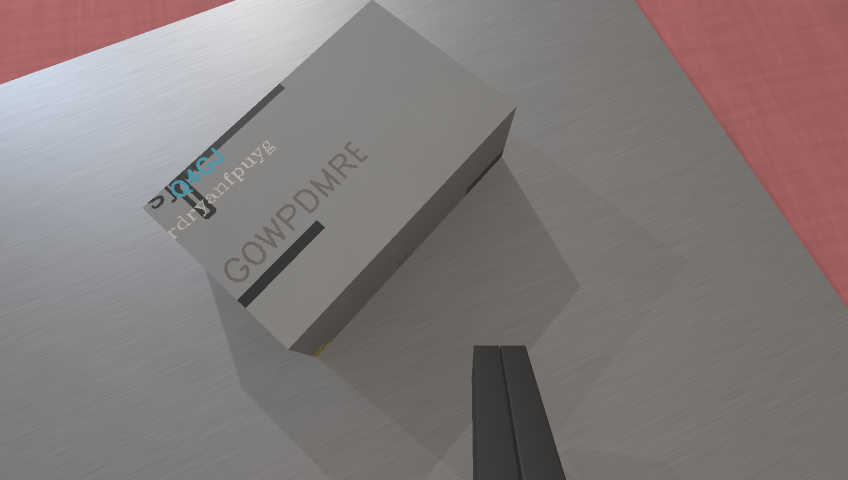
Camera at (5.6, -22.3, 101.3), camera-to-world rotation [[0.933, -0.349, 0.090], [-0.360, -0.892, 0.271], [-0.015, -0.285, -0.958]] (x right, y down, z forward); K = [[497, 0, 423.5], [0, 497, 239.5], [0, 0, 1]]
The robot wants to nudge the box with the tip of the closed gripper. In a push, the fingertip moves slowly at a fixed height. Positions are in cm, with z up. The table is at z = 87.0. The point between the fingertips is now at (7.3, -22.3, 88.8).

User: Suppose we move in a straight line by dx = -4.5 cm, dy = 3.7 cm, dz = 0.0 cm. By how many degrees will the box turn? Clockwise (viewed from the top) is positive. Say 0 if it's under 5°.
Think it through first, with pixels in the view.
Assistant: The push goes from (498, 362) to (278, 290).
In the view, it goes mostly left.
The center of mass is at (344, 179). Projected to the push's height, it's at (342, 173).
The push's line passes below the center of mass.
Pushing left, below the center of mass, turns it clockwise.
Answer: 23
